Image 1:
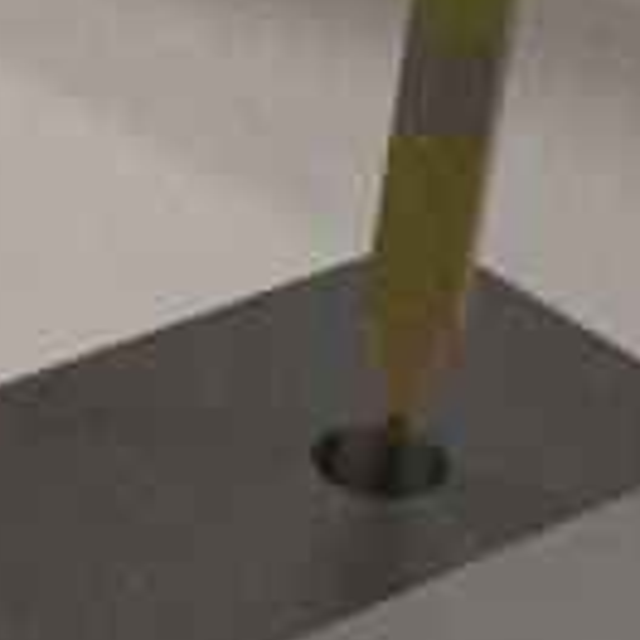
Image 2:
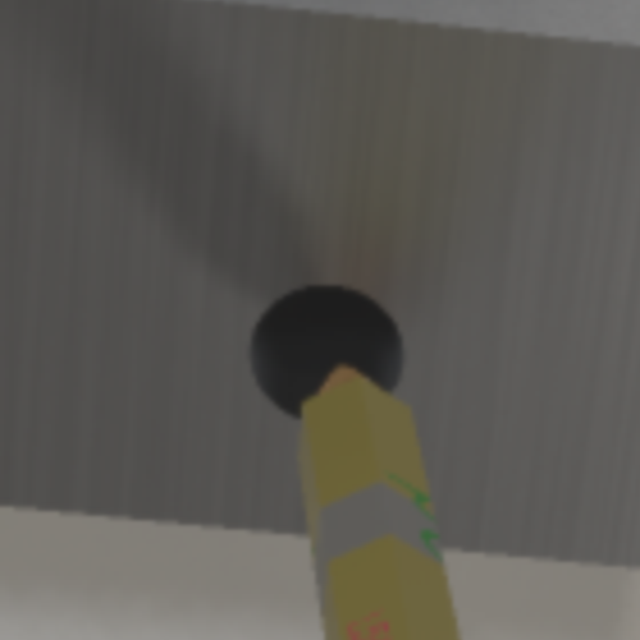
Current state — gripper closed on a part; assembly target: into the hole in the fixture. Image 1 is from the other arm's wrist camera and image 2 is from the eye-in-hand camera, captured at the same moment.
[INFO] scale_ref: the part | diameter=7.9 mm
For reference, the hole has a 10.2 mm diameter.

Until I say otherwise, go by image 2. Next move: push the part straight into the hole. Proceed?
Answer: No. Swing the part's rear end 6.1 deg left and 2.7 deg away from the camera, pivoting on its leading end. Shift the part 1.1 mm left. Then push it straight in.
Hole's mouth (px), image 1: (380, 461)
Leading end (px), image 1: (394, 436)
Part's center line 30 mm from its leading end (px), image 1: (458, 49)
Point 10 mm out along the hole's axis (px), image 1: (394, 343)
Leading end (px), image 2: (342, 369)
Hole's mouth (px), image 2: (326, 355)
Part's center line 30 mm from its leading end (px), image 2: (380, 580)
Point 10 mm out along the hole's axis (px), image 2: (320, 425)
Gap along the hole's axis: 1.7 mm
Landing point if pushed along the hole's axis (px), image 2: (343, 357)
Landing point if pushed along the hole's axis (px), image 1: (391, 457)
